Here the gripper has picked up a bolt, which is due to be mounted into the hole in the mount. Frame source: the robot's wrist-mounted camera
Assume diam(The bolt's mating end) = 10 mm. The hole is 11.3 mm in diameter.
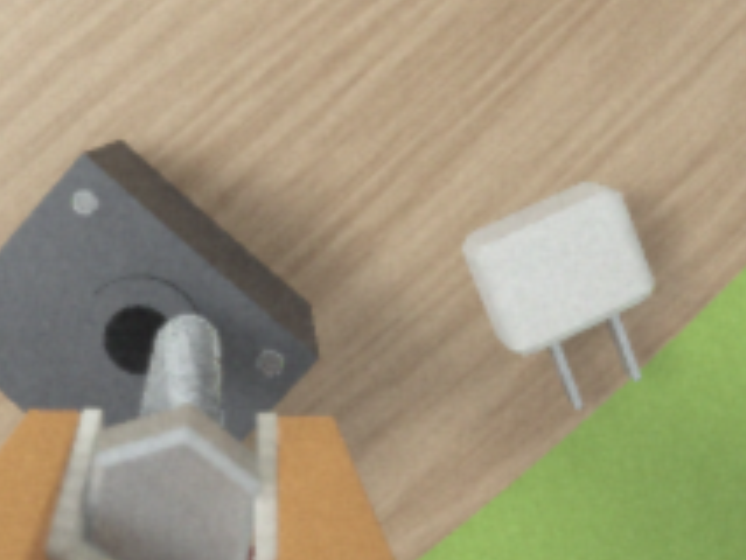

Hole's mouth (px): (139, 340)
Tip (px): (188, 345)
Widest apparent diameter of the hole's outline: 73 px
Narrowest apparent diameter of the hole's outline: 69 px
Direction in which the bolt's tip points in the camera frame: [-0.05, 0.02, 1.00]
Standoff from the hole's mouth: 2 mm
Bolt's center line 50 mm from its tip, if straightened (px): (152, 456)
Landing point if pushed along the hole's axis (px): (189, 342)

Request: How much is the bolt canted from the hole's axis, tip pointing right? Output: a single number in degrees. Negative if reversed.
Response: -3

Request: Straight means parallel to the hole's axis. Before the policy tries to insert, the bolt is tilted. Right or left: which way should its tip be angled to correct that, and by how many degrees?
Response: Right, 3 degrees

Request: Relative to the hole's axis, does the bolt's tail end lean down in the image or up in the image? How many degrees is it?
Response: 0°
